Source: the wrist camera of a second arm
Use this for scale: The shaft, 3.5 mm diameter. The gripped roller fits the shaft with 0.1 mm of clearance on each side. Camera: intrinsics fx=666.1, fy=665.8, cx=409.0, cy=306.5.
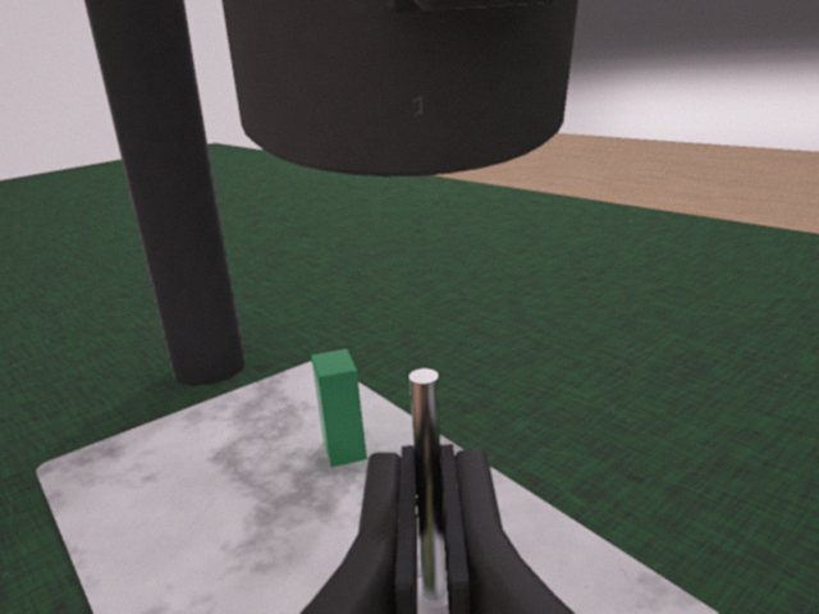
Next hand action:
Swing the gripped roller's back end 11° away from the camera, pivoting on its leading end. Shift the gripped roller 1 mm right and 7 mm toward the camera. Then push it straight on.

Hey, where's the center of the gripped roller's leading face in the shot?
(402, 117)

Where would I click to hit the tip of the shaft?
(423, 375)

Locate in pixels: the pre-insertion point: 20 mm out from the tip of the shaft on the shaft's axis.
(416, 216)

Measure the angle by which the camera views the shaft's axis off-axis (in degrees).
61°

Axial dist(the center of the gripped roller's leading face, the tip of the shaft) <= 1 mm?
No

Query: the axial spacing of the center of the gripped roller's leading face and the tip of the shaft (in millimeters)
30 mm

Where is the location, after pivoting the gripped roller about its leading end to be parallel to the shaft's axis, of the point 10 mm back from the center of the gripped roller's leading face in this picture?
(397, 21)

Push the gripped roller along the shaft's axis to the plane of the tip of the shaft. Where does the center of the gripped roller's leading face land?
(415, 351)

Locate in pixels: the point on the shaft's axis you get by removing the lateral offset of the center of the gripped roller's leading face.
(411, 125)

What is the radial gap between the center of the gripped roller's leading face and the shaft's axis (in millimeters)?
7 mm
